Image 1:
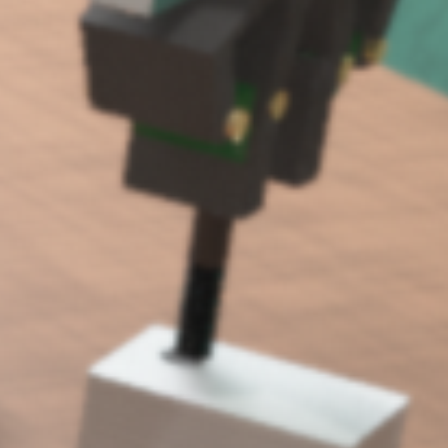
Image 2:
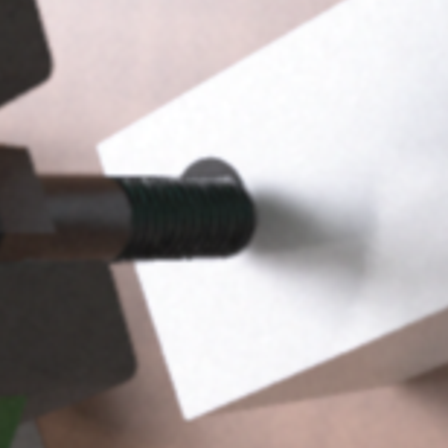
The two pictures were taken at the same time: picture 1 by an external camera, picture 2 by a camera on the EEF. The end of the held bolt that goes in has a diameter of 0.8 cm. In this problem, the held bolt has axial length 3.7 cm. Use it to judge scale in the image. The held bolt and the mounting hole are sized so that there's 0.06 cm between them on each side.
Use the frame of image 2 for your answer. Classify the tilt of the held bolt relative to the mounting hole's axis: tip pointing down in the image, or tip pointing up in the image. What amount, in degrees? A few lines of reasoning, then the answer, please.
Tip at [225, 218]
20 mm back along its center line: [83, 219]
If it were straight, that would be at [84, 220]
The difference has a component of 0.7 px up in the image
At about 11.87 px/mm, that's 0.7 / 11.87 = 0.1 mm
Its back end leans asin(0.1 / 20) = 0° that way
=> 0°
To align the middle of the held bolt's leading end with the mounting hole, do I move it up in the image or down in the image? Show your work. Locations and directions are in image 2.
Tip at [225, 218], mounting hole at [209, 204]
Gap along the axis ≈ 2.3 mm
Pushed straight in, it lands at [239, 217]
Its miss has a component of 14.0 px down in the image
Scale that way ≈ 10.52 px/mm
Offset = 14.0 / 10.52 = 1.3 mm
=> Up
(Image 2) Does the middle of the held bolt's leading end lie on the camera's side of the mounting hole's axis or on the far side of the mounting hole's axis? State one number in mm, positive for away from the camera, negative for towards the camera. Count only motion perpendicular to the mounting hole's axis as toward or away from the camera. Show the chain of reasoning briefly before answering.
Image 2: tip at [225, 218], mounting hole at [209, 204]
Image 1: tip at [192, 354], mounting hole at [182, 357]
Let g be the gap along the axis, d the offset away from image 2's camera, and s the offset downward in image 2
s ≈ 1.3 mm
In image 2 it looks -1.5 mm out along the axis: 0.6 g + 0.8 d - 0.01 s = -1.5
In image 1 it looks 0.9 mm out along the axis: 0.93 g + 0.25 d - 0.27 s = 0.9
Solving: g = 2.3 mm, d = -3.6 mm
=> -3.6
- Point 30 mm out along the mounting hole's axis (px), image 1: [207, 203]
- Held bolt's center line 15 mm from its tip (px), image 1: [204, 277]
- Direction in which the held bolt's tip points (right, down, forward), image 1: [-0.06, 0.88, 0.47]
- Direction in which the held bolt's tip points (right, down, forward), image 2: [0.62, -0.01, 0.78]
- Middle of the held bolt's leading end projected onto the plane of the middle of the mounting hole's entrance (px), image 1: [190, 365]
